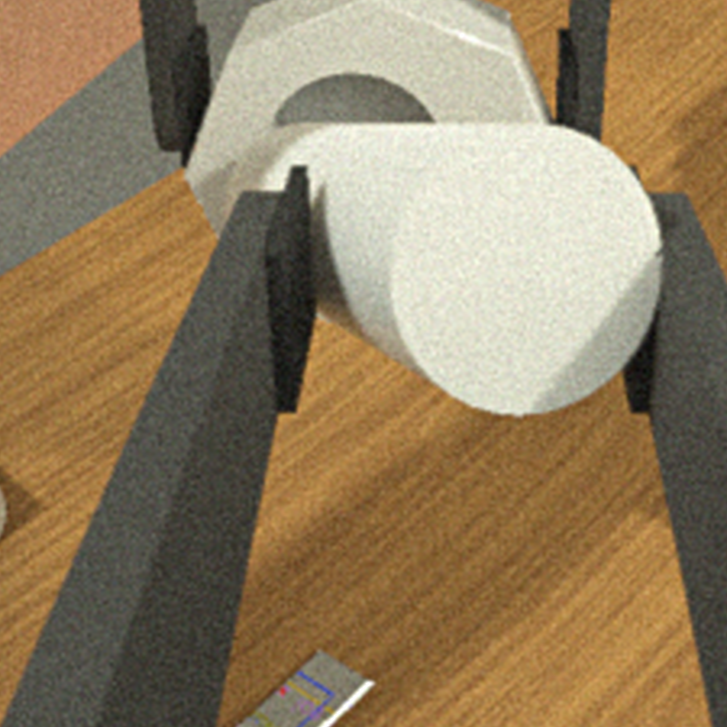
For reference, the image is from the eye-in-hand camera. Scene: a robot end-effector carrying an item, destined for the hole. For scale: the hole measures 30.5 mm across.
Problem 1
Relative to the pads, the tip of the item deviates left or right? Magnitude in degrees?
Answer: Left, 21°
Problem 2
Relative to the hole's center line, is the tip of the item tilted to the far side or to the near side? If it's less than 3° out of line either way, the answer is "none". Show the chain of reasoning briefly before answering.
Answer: Tip at [308, 207]
50 mm back along its center line: [400, 234]
If it were straight, that would be at [263, 386]
The difference has a component of 147.4 px to the near side
At about 6.5 px/mm, that's 147.4 / 6.5 = 22.7 mm
Its rear end leans asin(22.7 / 50) = 27° that way, so its tip points to the far side
=> Far side
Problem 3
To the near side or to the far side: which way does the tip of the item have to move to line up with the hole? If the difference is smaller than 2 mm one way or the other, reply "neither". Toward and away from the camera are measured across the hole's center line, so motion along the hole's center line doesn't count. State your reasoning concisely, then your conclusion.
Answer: Tip at [308, 207], hole at [354, 155]
Gap along the axis ≈ 10.2 mm
Pushed straight in, it lands at [315, 180]
Its miss has a component of 32.4 px to the far side
Scale that way ≈ 5.19 px/mm
Offset = 32.4 / 5.19 = 6.2 mm
=> Near side
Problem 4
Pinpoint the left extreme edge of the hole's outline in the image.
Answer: [267, 135]
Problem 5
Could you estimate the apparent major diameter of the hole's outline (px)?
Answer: 179 px
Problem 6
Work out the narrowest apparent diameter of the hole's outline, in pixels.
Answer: 159 px
